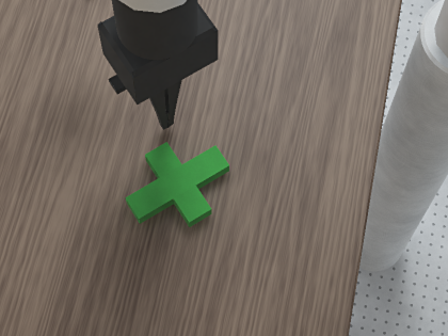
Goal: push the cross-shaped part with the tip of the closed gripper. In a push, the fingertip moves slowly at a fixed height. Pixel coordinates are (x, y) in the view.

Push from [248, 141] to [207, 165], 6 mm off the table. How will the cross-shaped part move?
It slides along with almost no turn.
